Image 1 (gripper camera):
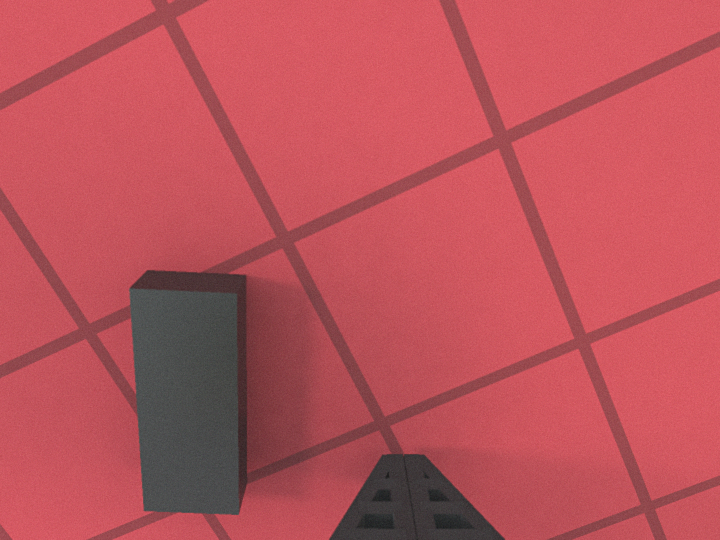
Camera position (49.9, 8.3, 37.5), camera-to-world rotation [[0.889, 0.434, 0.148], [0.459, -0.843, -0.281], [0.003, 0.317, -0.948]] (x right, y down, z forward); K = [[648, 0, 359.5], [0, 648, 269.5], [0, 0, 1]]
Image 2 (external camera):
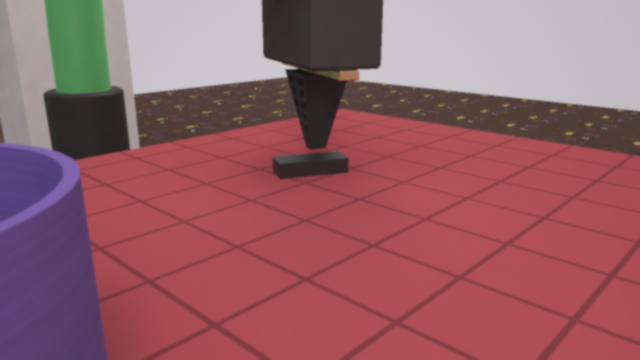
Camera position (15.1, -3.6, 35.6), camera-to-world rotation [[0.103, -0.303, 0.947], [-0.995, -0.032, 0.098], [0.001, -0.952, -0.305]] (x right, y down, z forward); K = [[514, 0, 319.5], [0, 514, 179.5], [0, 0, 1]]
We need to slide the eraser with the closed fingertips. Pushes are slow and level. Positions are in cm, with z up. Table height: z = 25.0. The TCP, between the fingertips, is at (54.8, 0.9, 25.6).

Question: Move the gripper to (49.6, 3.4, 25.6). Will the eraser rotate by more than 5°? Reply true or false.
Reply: true
